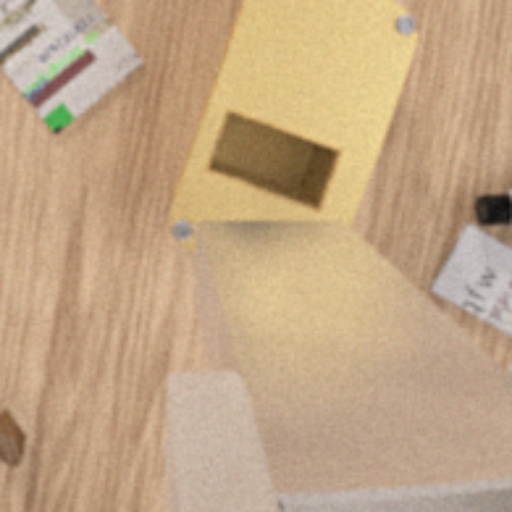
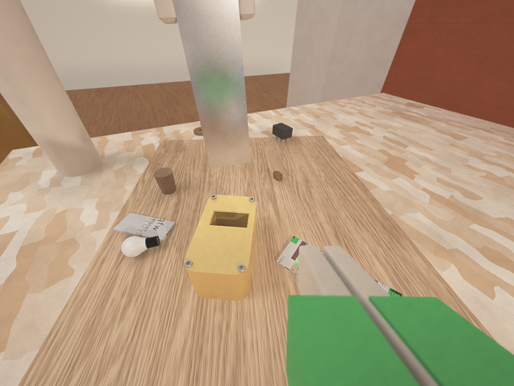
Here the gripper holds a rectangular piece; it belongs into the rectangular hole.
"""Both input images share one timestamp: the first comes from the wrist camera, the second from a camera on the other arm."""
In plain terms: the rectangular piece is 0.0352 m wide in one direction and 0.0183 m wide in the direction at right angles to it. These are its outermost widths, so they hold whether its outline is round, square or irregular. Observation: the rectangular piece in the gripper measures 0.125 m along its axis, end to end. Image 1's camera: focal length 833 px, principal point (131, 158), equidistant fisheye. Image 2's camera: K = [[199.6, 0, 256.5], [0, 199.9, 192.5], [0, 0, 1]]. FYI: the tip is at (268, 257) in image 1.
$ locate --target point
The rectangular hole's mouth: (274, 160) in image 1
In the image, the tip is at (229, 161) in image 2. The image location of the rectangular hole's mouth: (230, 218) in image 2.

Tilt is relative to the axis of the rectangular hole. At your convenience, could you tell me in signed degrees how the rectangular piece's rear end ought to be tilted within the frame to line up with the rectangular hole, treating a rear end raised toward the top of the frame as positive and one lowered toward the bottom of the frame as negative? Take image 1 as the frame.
+2°

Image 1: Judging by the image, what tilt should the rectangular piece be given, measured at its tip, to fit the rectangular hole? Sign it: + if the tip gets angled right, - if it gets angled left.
3°

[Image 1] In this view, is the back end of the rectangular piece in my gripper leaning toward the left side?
No

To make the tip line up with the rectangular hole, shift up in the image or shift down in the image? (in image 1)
up

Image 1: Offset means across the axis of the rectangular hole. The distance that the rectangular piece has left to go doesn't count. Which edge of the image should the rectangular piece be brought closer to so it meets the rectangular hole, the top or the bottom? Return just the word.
top

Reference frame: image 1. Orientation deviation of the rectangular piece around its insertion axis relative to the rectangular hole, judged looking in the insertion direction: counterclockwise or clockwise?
counterclockwise

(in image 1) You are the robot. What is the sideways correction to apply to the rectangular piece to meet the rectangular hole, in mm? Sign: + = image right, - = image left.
+6 mm

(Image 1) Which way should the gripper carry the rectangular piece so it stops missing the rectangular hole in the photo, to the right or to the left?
It should carry it to the right.
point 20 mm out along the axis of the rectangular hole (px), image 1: (281, 167)
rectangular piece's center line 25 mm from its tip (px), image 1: (285, 287)
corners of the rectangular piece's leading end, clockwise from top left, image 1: (199, 223), (338, 223), (334, 290), (197, 291)
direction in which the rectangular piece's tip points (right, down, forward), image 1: [0.02, -0.13, 0.99]
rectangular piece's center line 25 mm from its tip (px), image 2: (225, 134)
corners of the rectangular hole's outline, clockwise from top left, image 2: (214, 210), (248, 213), (246, 227), (210, 224)
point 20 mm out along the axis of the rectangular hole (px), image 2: (228, 203)
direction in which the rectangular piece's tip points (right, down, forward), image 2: [0.05, 0.78, 0.62]
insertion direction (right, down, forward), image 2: [-0.02, 0.77, 0.64]
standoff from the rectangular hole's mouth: 55 mm
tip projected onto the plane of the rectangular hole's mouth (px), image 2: (233, 205)
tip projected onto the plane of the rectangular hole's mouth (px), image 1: (252, 220)

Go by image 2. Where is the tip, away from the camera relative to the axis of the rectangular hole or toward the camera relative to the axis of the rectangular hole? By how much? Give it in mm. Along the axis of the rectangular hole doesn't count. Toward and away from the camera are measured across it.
19 mm away

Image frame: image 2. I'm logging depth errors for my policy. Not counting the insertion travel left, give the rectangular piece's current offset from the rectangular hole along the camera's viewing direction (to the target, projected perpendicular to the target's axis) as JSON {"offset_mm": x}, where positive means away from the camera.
{"offset_mm": 19}
